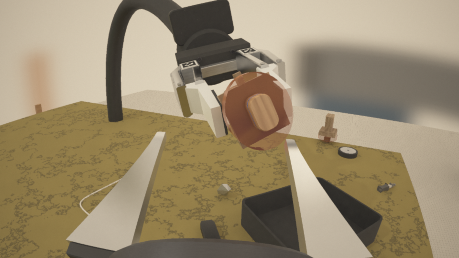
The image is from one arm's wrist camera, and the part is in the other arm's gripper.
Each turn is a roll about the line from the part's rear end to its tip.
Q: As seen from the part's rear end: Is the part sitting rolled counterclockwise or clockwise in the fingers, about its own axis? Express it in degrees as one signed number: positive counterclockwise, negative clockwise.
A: -11

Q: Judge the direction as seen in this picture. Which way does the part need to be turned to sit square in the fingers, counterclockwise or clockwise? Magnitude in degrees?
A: 11 deg clockwise

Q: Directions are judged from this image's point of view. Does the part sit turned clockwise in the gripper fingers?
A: no
